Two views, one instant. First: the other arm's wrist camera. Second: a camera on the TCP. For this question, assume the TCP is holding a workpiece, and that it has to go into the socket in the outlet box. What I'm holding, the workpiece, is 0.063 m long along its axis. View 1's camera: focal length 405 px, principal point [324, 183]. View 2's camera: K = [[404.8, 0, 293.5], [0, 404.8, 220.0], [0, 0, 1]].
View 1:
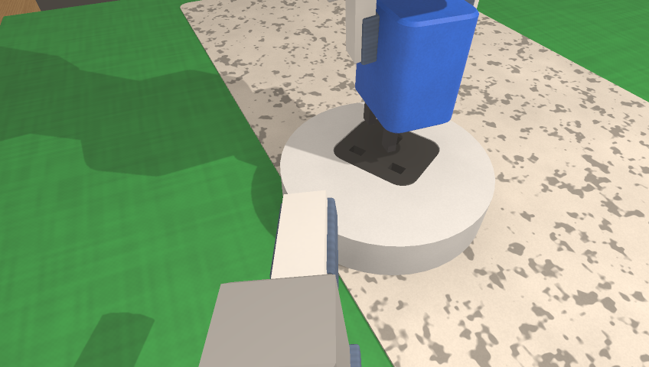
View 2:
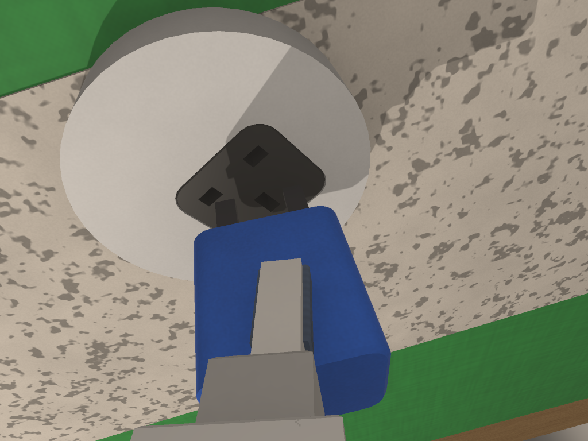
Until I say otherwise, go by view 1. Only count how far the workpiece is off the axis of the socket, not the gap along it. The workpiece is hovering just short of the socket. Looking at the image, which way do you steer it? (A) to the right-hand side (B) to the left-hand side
B
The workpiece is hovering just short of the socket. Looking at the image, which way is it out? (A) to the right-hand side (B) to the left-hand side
A
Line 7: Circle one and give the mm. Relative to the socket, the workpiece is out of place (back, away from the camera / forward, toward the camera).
Back, away from the camera, 4 mm
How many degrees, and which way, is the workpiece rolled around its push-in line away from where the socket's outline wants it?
34.8° clockwise.
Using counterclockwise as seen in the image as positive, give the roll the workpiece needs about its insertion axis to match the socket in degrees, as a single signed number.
34.8
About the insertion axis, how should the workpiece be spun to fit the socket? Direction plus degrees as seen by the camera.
CCW 34.8°
